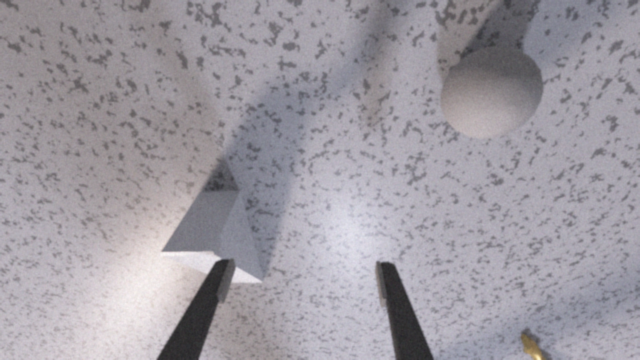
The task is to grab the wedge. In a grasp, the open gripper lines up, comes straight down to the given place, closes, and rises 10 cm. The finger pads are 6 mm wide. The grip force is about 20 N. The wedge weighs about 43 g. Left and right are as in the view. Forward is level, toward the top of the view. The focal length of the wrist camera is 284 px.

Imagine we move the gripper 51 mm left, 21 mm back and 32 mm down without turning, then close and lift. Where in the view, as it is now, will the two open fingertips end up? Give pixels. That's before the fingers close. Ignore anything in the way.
[171, 241] and [277, 243]

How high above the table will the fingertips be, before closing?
13 mm

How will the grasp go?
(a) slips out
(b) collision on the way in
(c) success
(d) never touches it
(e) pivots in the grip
c
